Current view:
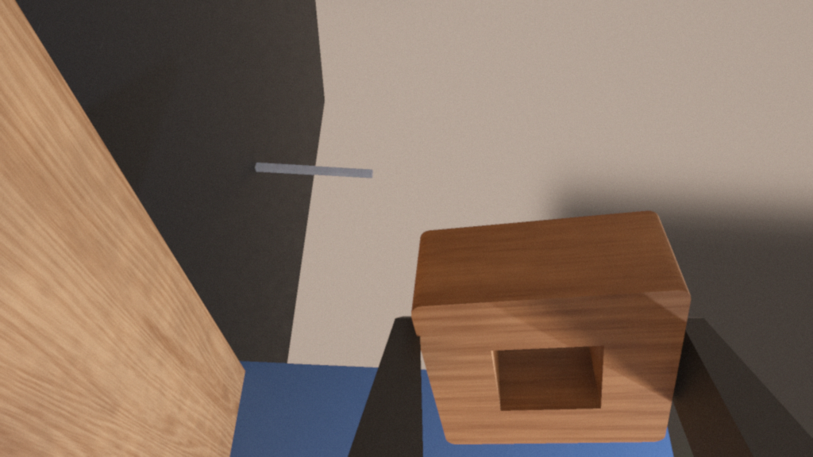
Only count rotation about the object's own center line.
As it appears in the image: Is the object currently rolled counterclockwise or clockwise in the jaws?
Counterclockwise
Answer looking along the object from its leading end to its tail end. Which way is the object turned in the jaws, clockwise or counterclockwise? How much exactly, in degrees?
Clockwise, 11°
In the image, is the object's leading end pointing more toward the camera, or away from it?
Away
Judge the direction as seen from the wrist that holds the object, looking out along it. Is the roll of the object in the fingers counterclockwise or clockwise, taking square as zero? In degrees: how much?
Counterclockwise, 11°
